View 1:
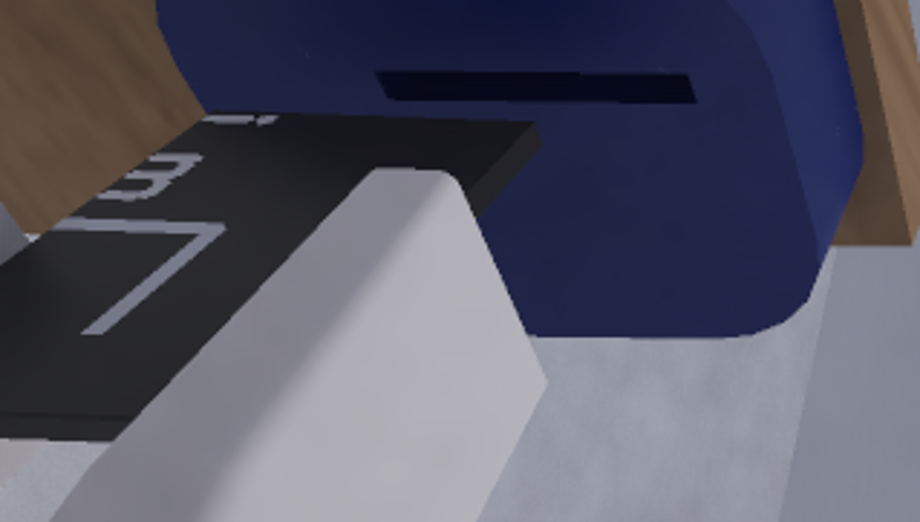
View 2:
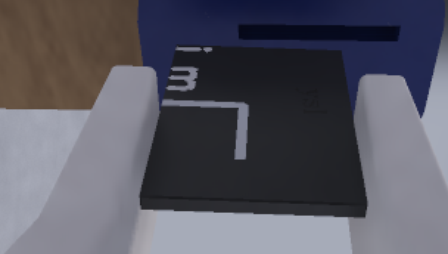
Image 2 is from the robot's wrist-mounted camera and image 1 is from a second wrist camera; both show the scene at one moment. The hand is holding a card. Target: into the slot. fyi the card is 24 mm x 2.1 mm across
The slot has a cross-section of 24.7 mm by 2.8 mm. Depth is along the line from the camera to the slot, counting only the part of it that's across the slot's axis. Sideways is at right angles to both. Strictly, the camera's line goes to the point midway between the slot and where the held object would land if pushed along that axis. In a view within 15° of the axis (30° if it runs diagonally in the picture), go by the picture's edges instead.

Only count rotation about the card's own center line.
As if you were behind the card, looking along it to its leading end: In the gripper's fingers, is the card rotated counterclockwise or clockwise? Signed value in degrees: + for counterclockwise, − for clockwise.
0
